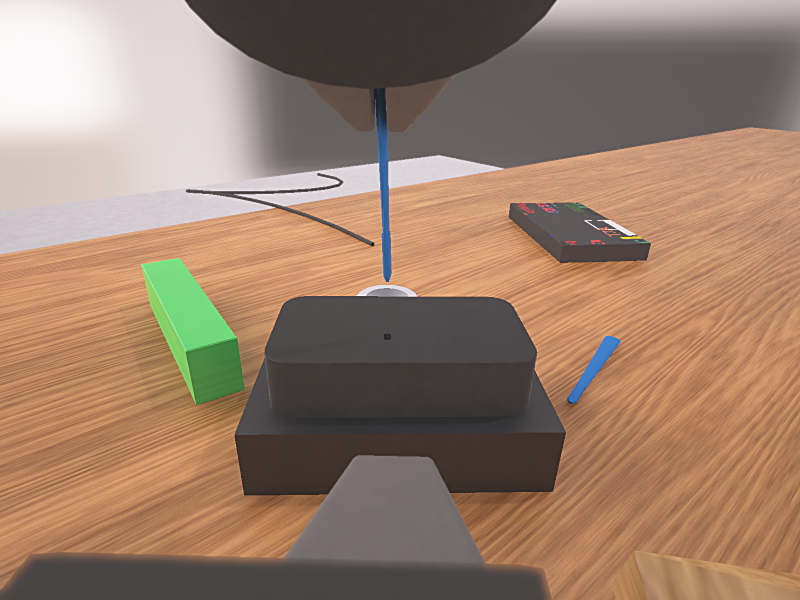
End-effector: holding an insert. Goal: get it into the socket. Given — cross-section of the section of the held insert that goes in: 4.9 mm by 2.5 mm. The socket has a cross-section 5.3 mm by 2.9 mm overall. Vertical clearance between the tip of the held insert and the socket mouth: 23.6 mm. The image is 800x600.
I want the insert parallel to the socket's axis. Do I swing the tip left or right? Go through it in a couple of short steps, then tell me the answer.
Tip at (387, 280)
50 mm back along its center line: (382, 138)
If it were straight, that would be at (389, 137)
The difference has a component of 6.6 px left
At about 3.13 px/mm, that's 6.6 / 3.13 = 2.1 mm
Its tail end leans asin(2.1 / 50) = 2° that way, so its tip points right
Answer: left

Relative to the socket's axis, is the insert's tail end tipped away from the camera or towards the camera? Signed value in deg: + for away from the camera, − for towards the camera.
-1

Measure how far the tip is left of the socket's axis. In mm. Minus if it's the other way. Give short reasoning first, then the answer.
Tip at (387, 280), socket at (387, 336)
Gap along the axis ≈ 23.6 mm
Pushed straight in, it lands at (387, 336)
Its miss has a component of 0.3 px left
Scale that way ≈ 2.59 px/mm
Offset = 0.3 / 2.59 = 0.1 mm
Answer: 0.1

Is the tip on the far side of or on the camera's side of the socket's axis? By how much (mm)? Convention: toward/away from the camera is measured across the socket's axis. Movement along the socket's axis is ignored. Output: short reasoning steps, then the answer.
Tip at (387, 280), socket at (387, 336)
Gap along the axis ≈ 23.6 mm
Pushed straight in, it lands at (387, 336)
Its miss has a component of 0.1 px towards the camera
Scale that way ≈ 1.31 px/mm
Offset = 0.1 / 1.31 = 0.1 mm
Answer: camera's side, 0.1 mm

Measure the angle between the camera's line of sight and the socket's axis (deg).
60°
